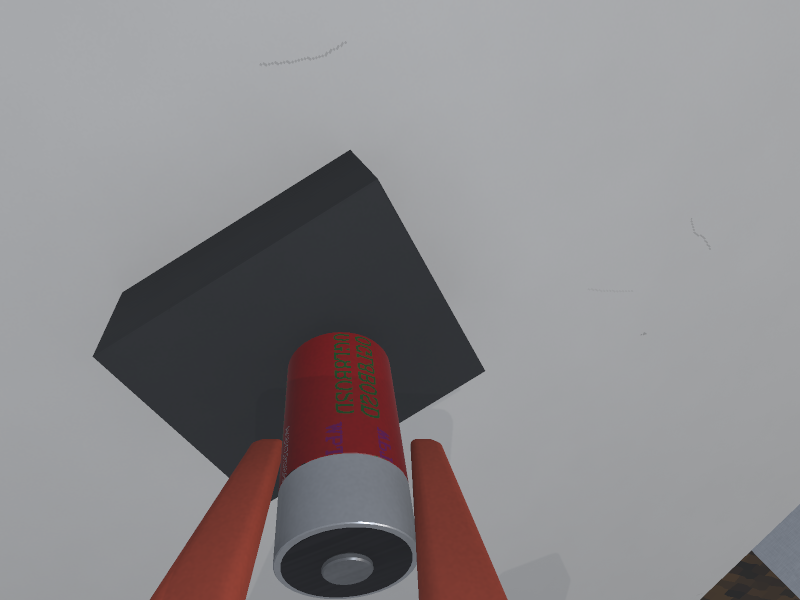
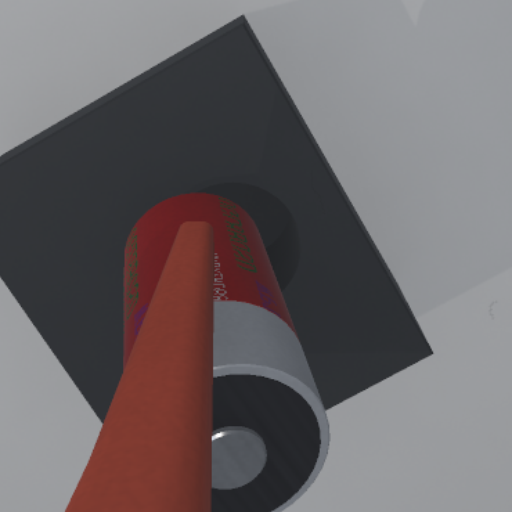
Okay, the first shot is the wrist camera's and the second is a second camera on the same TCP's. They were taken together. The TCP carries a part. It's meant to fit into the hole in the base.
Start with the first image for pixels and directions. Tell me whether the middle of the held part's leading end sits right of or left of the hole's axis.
right

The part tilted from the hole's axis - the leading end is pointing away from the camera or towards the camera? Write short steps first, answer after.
If it were straight, the part would be seen about 36° from end-on
It's seen about 43° from end-on
Its back end leans 43 - 36 = 7° away from the camera, so its leading end points towards the camera
So: towards

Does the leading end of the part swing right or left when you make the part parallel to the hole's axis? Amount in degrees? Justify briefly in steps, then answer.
Leading end at [339, 370]
50 mm back along its center line: [347, 565]
If it were straight, that would be at [387, 533]
The difference has a component of 47.6 px left
At about 5.81 px/mm, that's 47.6 / 5.81 = 8.2 mm
Its back end leans asin(8.2 / 50) = 9° that way, so its leading end points right
So: 9° left

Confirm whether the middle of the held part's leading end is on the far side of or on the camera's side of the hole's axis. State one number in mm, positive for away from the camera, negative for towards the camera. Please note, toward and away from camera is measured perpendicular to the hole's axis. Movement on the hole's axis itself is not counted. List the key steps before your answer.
The first image: leading end at [339, 370], hole at [336, 385]
The second image: leading end at [194, 254], hole at [233, 248]
Let g be the gap along the axis, d the offset away from the first image's camera, and s the offset to the right in the first image
s ≈ 1.7 mm
In the first image it looks -3.3 mm out along the axis: 0.6 g + 0.8 d - 0.01 s = -3.3
In the second image it looks -7.3 mm across the axis (right is positive): 0.97 d - 0.24 s = -7.3
Solving: g = 4.0 mm, d = -7.1 mm
So: -7.1

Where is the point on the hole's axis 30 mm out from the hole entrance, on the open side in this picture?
[358, 465]

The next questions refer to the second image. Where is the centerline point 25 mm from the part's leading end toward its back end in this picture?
[208, 333]

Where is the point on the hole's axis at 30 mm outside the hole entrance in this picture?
[230, 319]

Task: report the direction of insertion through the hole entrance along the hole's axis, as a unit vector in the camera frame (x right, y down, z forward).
[-0.03, -0.20, 0.98]

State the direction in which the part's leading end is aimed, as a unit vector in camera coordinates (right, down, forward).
[-0.17, -0.33, 0.93]

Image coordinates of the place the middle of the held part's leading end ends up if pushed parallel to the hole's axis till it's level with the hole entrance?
[195, 247]

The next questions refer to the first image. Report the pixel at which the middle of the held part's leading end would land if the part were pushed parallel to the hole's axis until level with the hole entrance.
[336, 362]
